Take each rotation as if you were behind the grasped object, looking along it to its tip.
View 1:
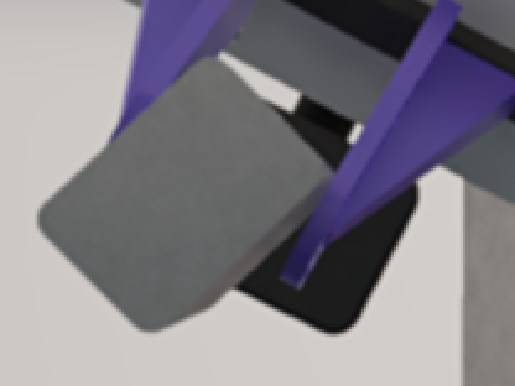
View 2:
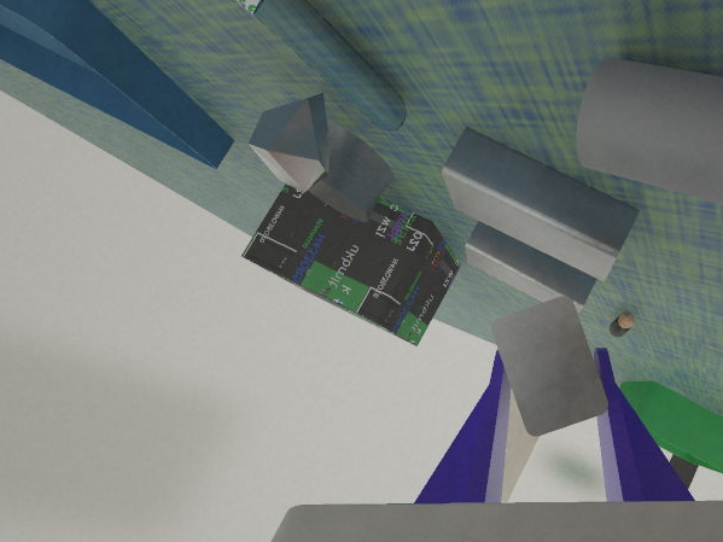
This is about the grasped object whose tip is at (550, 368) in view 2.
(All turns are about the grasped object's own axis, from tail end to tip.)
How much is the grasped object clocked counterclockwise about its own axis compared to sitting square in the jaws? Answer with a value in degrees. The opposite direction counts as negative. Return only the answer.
+18.2
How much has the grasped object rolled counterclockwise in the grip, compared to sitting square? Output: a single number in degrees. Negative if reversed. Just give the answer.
+18.2
